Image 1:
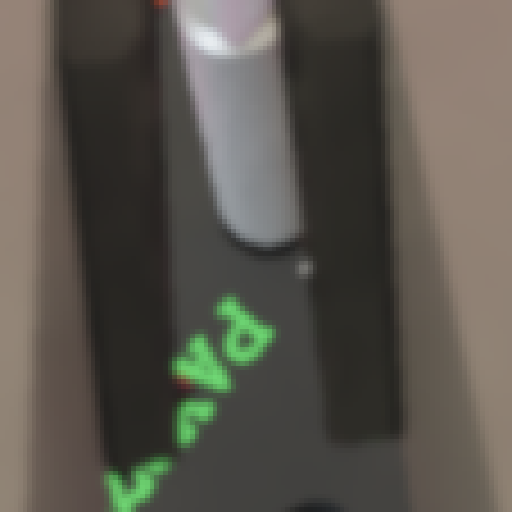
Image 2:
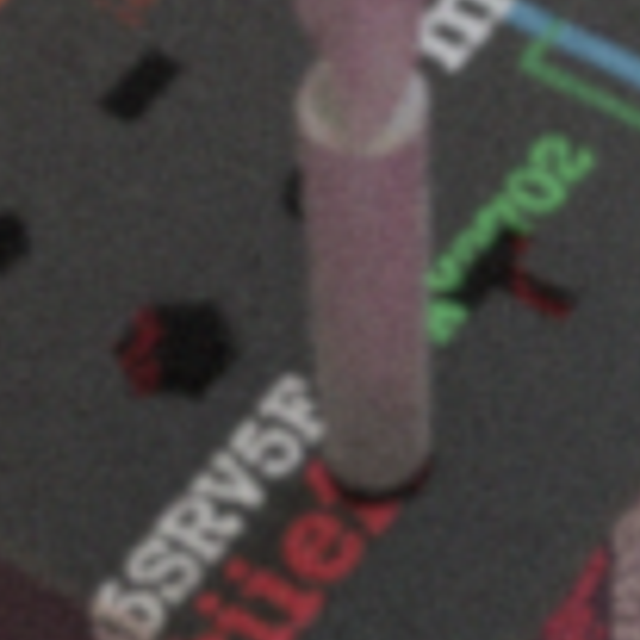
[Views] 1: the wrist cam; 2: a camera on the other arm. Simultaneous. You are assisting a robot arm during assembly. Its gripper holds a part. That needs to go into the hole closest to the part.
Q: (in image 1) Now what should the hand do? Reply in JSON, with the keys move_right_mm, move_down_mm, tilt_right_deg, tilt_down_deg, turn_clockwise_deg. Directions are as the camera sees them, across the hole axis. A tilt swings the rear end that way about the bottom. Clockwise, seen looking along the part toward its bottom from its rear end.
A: {"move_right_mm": 0.1, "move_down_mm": 0.0, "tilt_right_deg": 2, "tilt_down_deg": 4, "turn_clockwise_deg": 0}
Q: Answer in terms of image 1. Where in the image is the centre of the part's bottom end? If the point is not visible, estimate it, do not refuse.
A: (268, 197)
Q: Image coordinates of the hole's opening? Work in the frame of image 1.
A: (270, 203)
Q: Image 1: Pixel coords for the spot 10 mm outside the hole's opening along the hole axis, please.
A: (267, 160)
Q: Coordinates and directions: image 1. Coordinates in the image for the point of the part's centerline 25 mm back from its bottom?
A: (241, 39)
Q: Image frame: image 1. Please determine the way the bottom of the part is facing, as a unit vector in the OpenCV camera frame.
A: [0.04, 0.48, 0.88]
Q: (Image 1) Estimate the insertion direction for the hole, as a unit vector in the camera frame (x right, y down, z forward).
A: [0.01, 0.41, 0.91]
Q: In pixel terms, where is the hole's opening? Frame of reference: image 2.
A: (376, 460)
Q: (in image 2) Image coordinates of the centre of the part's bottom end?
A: (376, 445)
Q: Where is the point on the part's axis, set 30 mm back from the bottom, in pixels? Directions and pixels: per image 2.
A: (362, 108)
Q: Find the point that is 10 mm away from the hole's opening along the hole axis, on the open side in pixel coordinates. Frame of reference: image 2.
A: (364, 350)
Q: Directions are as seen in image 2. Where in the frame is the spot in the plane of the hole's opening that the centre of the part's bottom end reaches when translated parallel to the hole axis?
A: (378, 460)
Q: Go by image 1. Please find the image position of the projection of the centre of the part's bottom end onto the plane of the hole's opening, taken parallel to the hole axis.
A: (268, 203)
